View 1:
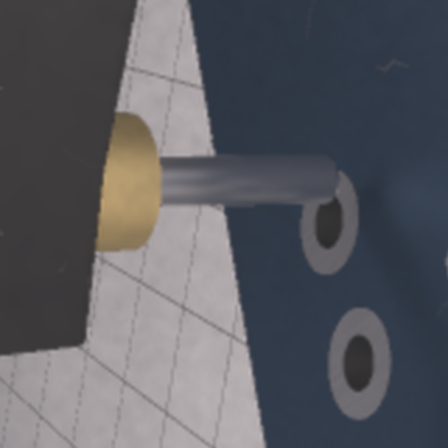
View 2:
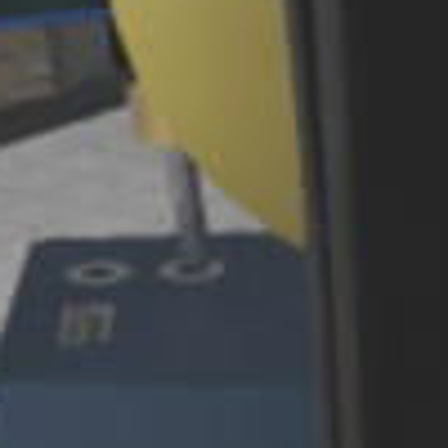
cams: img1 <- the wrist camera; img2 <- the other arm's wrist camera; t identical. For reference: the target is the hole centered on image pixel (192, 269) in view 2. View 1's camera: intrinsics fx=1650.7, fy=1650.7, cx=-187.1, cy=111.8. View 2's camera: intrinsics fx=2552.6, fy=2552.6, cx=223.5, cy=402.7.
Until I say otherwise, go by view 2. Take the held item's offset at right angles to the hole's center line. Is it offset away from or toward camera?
Toward

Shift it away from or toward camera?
Away

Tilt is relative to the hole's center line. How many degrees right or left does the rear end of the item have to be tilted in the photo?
7° right.

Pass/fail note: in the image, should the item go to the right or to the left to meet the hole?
To the left
